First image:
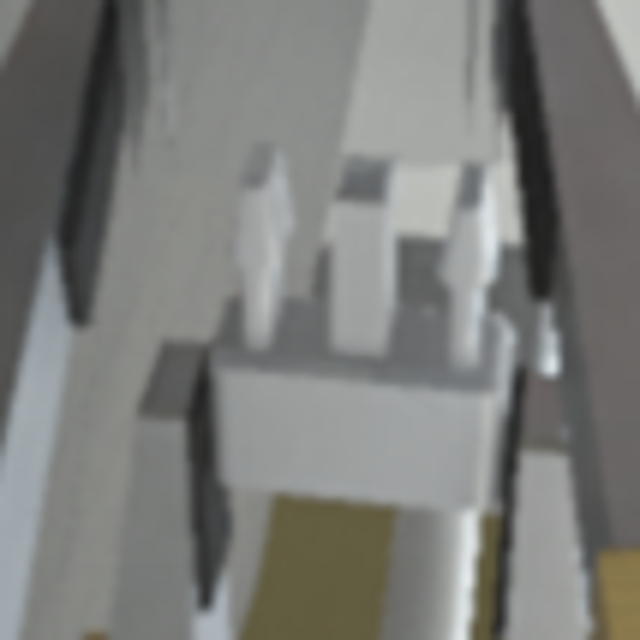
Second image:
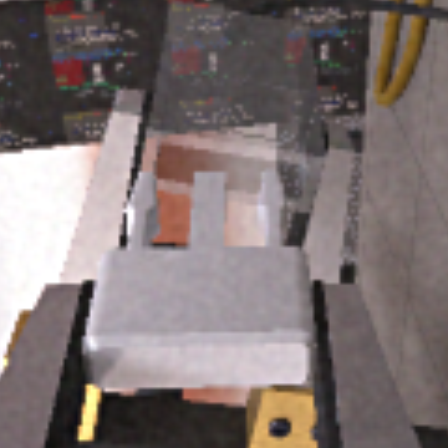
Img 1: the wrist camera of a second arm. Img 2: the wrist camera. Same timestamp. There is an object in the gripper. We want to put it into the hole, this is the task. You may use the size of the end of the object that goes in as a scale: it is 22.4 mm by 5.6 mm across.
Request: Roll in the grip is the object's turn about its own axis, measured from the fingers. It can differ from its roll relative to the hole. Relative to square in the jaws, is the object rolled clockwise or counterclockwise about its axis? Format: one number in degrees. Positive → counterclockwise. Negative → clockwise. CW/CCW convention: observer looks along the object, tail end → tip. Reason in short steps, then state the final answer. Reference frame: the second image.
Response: Across its tip, its midline runs from [140, 186] to [278, 185]
Square in the fingers, that would run from [140, 185] to [278, 186]
So it's rolled about 1° counterclockwise
=> 1
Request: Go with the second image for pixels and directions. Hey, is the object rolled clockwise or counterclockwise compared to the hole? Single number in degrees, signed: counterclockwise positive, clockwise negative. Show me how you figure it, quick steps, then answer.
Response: Across its tip, its midline runs from [140, 186] to [278, 185]
Matched to the hole, that would run from [141, 176] to [277, 196]
So it's rolled about 11° counterclockwise
=> 11
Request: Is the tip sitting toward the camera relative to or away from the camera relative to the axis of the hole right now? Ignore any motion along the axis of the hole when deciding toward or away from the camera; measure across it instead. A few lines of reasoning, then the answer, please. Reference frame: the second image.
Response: The second image: tip at [210, 186], hole at [231, 172]
The first image: tip at [365, 174], hole at [321, 123]
Let g be the gap along the axis, d the offset away from the second image's camera, and s the offset to the right in the second image
s ≈ -3.2 mm
In the second image it looks 2.1 mm out along the axis: 0.56 g + 0.83 d + 0.02 s = 2.1
In the first image it looks 4.4 mm out along the axis: 0.75 g + 0.65 d - 0.11 s = 4.4
Solving: g = 7.6 mm, d = -2.5 mm
=> toward
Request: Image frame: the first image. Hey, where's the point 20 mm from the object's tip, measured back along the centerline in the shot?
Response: [363, 346]
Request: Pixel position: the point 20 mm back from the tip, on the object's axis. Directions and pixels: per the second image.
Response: [205, 276]
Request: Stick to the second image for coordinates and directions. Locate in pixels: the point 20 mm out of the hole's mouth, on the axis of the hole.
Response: [228, 254]
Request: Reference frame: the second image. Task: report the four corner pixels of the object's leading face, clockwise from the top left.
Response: [139, 170], [278, 170], [278, 201], [141, 202]
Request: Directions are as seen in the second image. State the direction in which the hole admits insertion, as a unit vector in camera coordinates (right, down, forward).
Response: [-0.08, -0.51, 0.86]
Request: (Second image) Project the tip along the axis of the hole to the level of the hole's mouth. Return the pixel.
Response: [211, 157]
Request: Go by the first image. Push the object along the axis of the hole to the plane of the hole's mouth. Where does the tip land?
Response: [365, 103]
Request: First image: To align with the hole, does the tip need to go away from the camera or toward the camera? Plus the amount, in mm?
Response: 2.1 mm toward
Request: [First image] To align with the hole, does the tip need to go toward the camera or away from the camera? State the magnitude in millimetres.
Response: 2.1 mm toward
